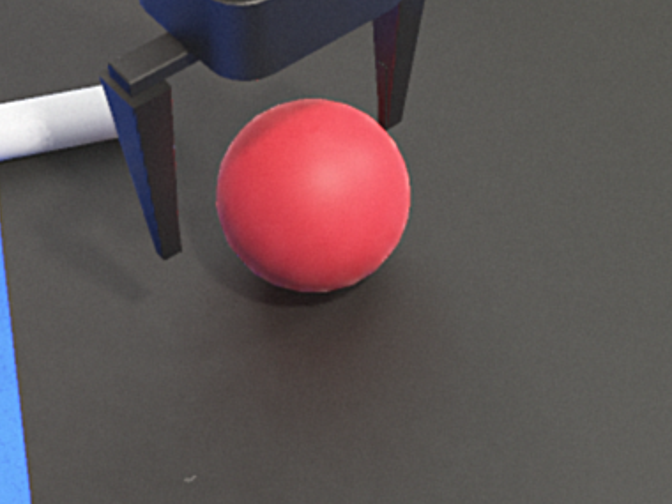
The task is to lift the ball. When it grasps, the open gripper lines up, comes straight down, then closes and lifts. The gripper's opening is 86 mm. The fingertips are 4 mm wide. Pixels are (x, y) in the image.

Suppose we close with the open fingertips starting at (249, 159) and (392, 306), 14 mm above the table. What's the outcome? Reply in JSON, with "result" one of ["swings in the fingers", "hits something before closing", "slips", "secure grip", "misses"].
{"result": "secure grip"}
